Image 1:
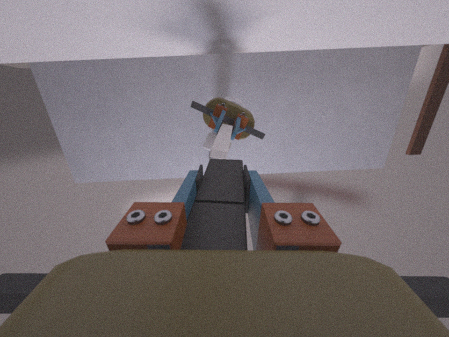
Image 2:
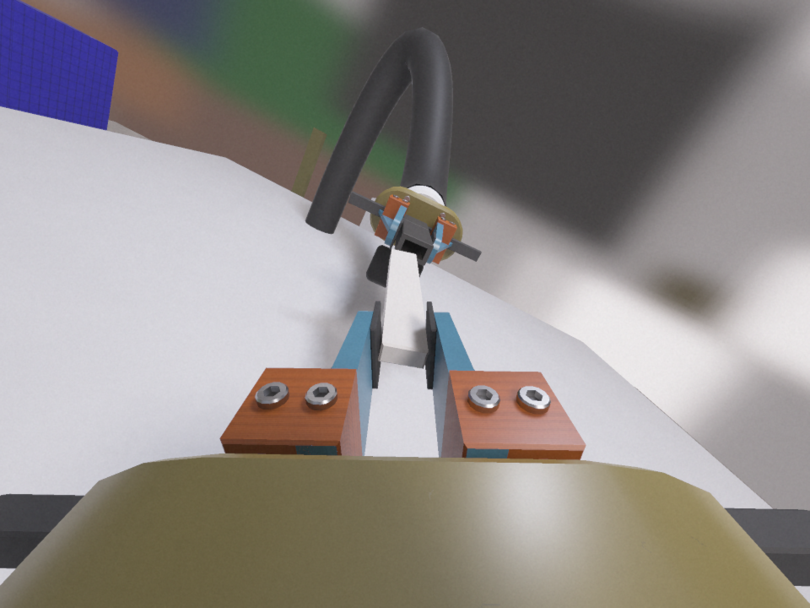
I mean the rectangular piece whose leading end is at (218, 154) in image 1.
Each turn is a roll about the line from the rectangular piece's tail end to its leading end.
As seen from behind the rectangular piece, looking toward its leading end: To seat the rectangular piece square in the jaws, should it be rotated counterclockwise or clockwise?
Counterclockwise
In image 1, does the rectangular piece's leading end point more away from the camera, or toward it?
Toward
